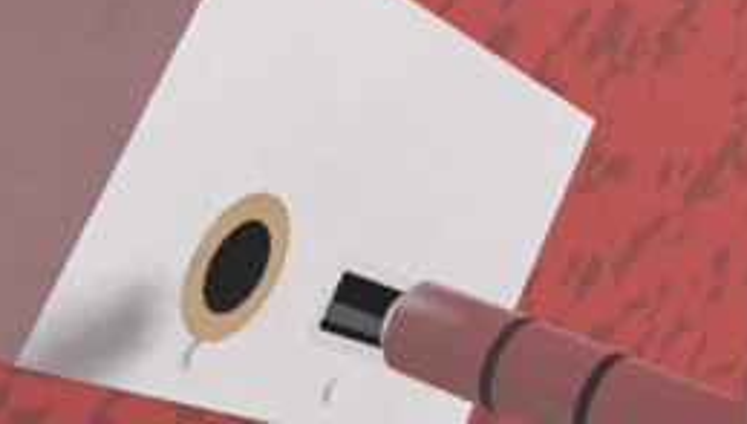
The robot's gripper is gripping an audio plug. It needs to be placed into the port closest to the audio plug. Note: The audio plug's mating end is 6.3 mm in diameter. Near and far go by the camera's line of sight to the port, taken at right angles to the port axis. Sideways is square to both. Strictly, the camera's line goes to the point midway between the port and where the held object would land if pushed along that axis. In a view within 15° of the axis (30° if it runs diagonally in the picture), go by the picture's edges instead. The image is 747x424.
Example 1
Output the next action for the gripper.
Swing the audio plug's tail end 5° farther from the camera, pivoting on its tip. Shift the audio plug 0.0007 m down in the image. Then guide it straight in.
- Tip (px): (404, 321)
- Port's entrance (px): (237, 266)
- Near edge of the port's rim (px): (210, 256)
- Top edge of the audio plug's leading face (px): (419, 289)
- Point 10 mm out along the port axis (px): (353, 312)
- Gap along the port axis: 0.0136 m
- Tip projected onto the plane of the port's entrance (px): (245, 258)
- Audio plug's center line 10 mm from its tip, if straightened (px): (527, 369)
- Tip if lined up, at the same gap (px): (396, 330)
